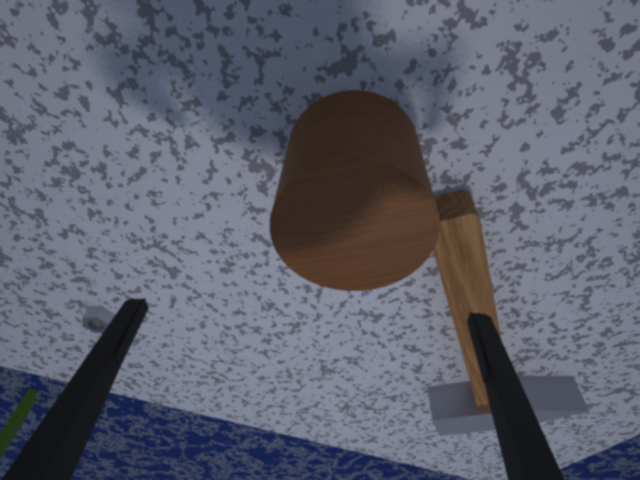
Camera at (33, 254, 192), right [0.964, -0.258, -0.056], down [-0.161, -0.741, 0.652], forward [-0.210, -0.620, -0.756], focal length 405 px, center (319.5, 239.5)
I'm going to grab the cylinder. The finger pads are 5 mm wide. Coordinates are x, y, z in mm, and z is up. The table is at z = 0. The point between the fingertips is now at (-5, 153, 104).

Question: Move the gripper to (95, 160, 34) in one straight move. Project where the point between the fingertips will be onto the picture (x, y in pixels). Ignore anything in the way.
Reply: (550, 131)

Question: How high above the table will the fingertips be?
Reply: 34 mm

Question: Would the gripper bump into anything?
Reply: Yes
